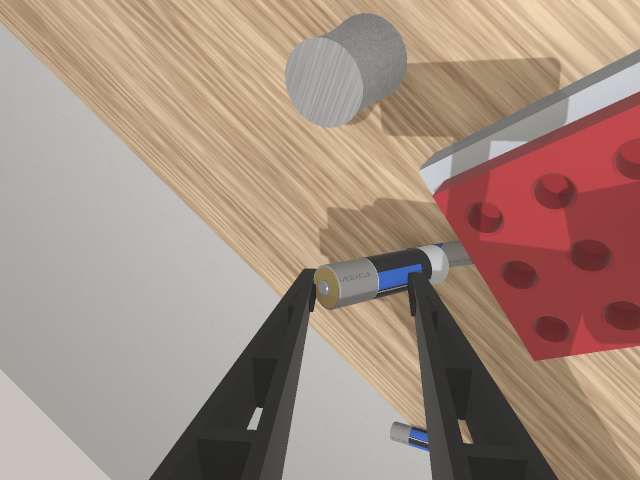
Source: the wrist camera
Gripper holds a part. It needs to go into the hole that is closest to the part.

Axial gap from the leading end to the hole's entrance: 54.4 mm
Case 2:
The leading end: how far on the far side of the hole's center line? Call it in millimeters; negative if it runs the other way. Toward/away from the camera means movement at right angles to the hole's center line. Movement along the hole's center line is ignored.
-7.4
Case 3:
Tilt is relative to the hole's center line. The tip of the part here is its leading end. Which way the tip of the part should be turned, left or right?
It should be turned to the left.
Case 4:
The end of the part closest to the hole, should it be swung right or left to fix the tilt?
It should be swung left.
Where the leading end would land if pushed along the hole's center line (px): [476, 198]
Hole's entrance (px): [483, 219]
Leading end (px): [434, 263]
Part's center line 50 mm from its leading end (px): [325, 287]
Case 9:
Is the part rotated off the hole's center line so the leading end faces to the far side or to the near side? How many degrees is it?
Far side, 7°
